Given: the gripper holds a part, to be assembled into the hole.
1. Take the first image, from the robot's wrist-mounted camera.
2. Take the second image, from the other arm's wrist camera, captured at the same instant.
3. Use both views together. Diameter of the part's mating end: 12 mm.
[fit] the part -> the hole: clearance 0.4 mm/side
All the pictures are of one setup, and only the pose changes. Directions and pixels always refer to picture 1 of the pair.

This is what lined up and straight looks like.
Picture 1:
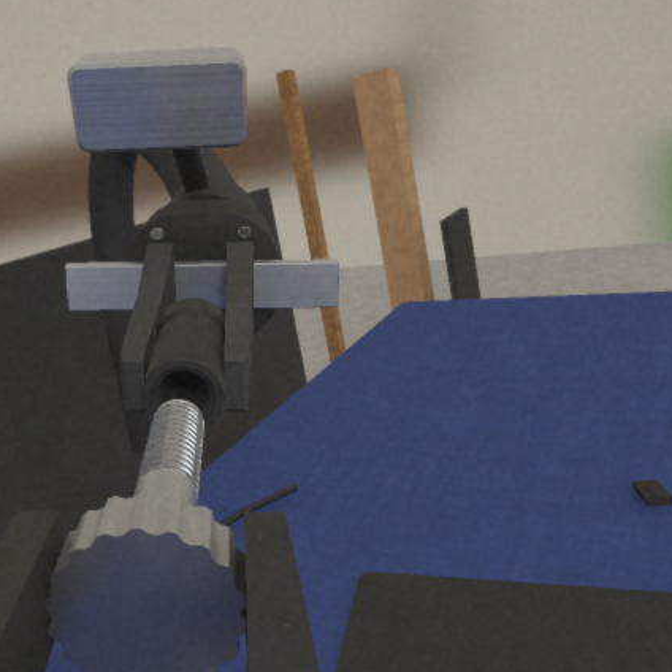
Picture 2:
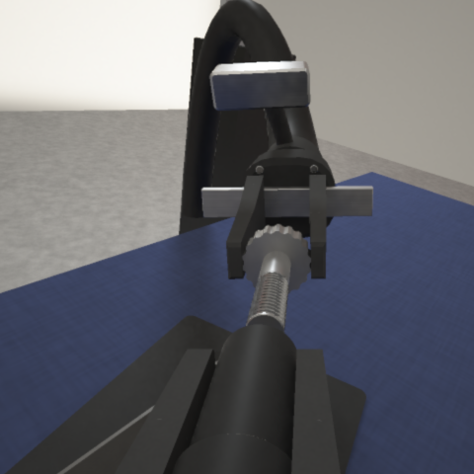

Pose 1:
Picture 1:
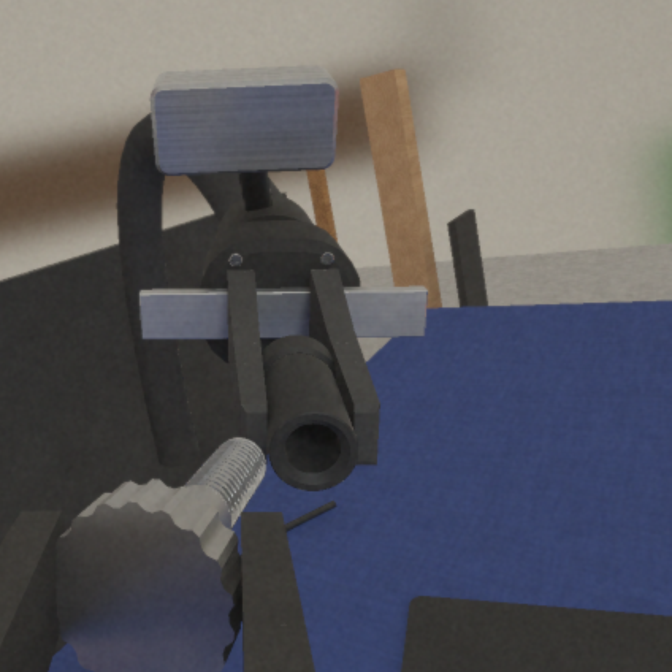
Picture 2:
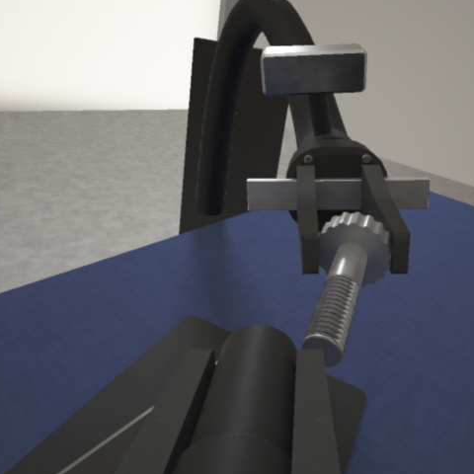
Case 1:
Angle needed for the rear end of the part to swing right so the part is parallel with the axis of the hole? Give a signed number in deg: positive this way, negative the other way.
15
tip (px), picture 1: (241, 462)
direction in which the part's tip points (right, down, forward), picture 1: [0.31, -0.06, 0.95]
